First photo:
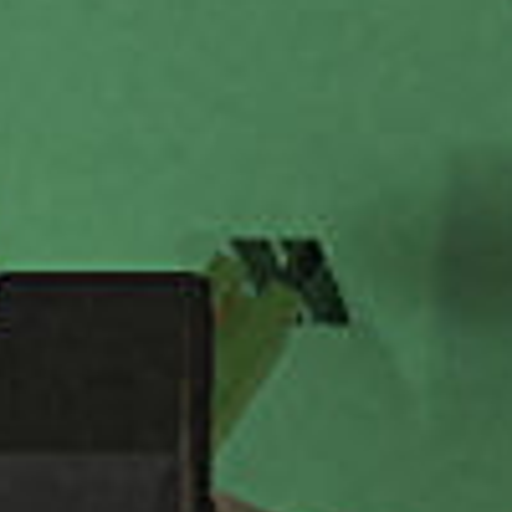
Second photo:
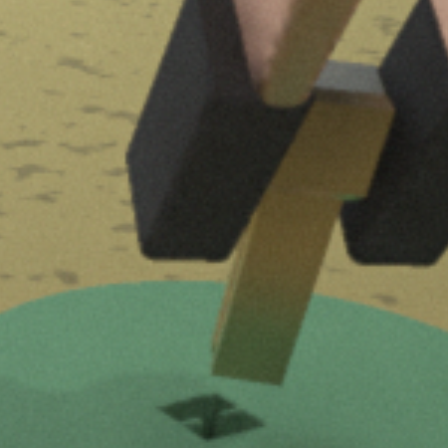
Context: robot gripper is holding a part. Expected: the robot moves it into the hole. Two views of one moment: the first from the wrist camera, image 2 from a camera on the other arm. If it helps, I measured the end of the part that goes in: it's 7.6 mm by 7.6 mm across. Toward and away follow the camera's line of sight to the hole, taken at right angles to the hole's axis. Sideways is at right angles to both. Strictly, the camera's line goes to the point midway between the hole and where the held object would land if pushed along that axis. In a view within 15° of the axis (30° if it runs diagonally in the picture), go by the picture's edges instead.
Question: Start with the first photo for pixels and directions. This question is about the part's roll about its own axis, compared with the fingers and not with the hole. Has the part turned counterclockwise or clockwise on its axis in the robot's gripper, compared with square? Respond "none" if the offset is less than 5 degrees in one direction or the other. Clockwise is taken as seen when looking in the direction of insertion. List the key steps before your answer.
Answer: Across its leading end, its midline runs from [207, 283] to [291, 327]
Square in the fingers, that would run from [206, 292] to [293, 319]
So it's rolled about 15° clockwise
So: clockwise
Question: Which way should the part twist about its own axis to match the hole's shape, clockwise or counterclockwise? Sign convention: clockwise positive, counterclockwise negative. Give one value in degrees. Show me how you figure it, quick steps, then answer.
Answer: Across its leading end, its midline runs from [207, 283] to [291, 327]
Matched to the hole, that would run from [209, 307] to [289, 303]
So it's rolled about 39° clockwise
So: -39
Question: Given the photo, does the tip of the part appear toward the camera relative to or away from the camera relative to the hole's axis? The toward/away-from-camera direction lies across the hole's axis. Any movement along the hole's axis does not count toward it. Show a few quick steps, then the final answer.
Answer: The first photo: leading end at [249, 305], hole at [291, 283]
The second photo: leading end at [245, 363], hole at [212, 415]
Let g be the gap along the axis, d the offset away from the first photo's camera, and s the offset to the right in the first photo
s ≈ -1.4 mm
In the first photo it looks 3.5 mm out along the axis: 0.77 g + 0.64 d = 3.5
In the second photo it looks 2.4 mm across the axis (right is positive): -0.99 d - 0.12 s = 2.4
Solving: g = 6.4 mm, d = -2.3 mm
So: toward
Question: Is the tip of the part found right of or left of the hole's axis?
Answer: left
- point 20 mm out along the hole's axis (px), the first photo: [161, 439]
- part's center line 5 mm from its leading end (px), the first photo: [222, 344]
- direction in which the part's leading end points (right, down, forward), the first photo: [0.42, -0.62, 0.67]
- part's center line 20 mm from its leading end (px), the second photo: [296, 193]
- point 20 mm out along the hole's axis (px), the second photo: [246, 248]
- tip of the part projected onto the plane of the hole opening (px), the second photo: [234, 414]
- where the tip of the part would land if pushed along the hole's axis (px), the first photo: [289, 258]
